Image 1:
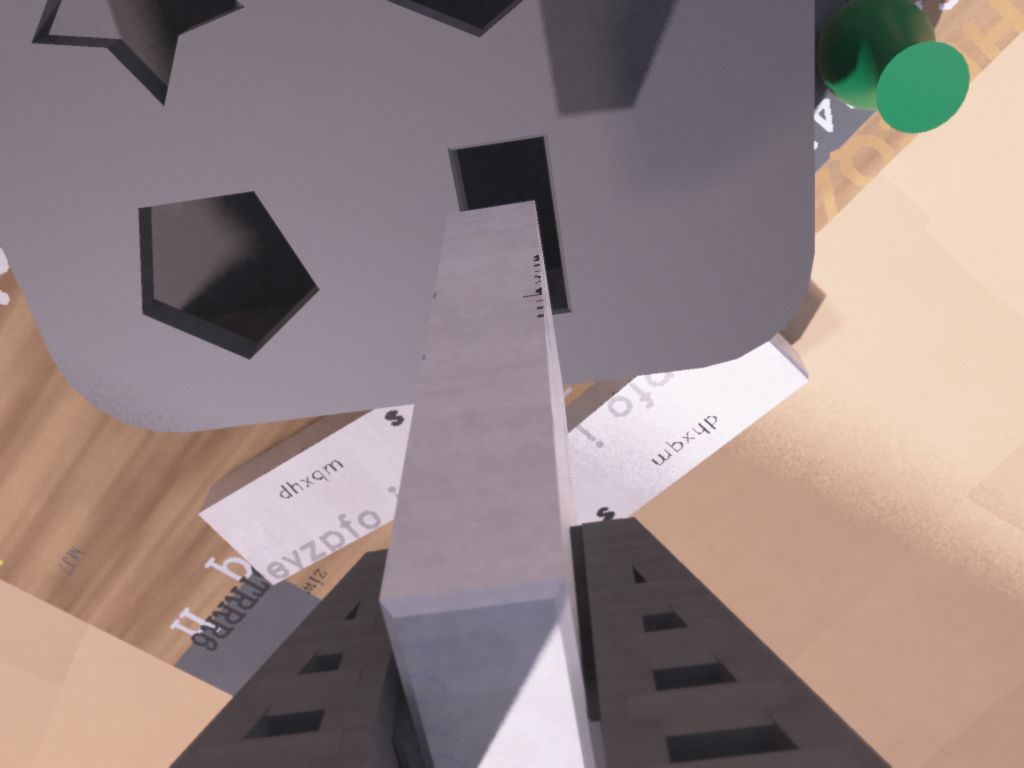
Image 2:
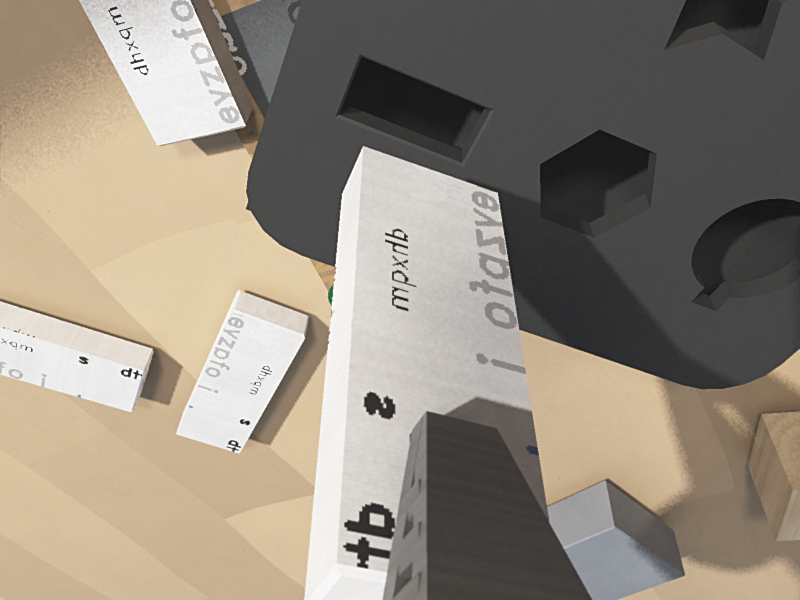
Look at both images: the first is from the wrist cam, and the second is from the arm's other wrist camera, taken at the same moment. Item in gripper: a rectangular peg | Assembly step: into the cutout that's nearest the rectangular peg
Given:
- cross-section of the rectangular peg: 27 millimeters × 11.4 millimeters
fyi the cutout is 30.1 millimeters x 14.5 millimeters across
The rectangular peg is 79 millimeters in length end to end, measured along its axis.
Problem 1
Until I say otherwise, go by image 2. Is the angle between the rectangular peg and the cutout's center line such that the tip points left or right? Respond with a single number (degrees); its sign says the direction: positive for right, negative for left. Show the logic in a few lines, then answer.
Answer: Tip at (419, 190)
30 mm back along its center line: (423, 303)
If it were straight, that would be at (415, 295)
The difference has a component of 8.5 px right
At about 6.26 px/mm, that's 8.5 / 6.26 = 1.4 mm
Its tail end leans asin(1.4 / 30) = 3° that way, so its tip points left
=> -3
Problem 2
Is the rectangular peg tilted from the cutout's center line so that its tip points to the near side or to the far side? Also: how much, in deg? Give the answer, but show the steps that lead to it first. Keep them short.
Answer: If it were straight, the rectangular peg would be seen about 33° from end-on
It's seen about 37° from end-on
Its tail end leans 37 - 33 = 4° to the far side, so its tip points to the near side
=> 4° to the near side
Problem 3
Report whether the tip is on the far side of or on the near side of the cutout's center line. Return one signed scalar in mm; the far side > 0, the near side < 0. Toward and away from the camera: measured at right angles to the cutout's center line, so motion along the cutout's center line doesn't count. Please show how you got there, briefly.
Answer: Image 2: tip at (419, 190), cutout at (414, 113)
Image 1: tip at (507, 299), cutout at (512, 233)
Let g be the gap along the axis, d the offset away from image 2's camera, and s the offset to the right in image 2
s ≈ 1.9 mm
In image 2 it looks 14.1 mm out along the axis: 0.46 g + 0.89 d - 0.01 s = 14.1
In image 1 it looks 9.0 mm out along the axis: 0.38 g - 0.49 d - 0.78 s = 9.0
Solving: g = 28.8 mm, d = 1.0 mm
=> 1.0
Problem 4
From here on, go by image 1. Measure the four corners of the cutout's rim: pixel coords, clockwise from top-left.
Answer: (451, 151), (543, 137), (568, 309), (484, 320)
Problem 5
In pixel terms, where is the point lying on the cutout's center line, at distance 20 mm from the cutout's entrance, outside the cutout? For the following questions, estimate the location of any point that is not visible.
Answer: (510, 286)
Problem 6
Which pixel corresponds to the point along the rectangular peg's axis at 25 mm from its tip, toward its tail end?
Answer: (507, 383)
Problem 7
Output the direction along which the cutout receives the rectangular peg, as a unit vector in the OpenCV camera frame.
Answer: [0.02, -0.51, 0.86]
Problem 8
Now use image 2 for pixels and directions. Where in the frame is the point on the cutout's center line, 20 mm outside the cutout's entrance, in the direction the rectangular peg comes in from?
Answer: (411, 162)
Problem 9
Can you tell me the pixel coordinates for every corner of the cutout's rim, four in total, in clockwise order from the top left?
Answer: (361, 57), (491, 111), (462, 164), (338, 116)
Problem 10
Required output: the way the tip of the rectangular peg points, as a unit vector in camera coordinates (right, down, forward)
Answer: [0.00, -0.71, 0.71]
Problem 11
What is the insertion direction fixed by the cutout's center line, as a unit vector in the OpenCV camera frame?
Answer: [0.04, -0.67, 0.74]
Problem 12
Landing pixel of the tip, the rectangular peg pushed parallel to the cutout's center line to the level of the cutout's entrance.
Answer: (422, 117)
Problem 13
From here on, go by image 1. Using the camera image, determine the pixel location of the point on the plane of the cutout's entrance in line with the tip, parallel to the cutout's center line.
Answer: (511, 221)
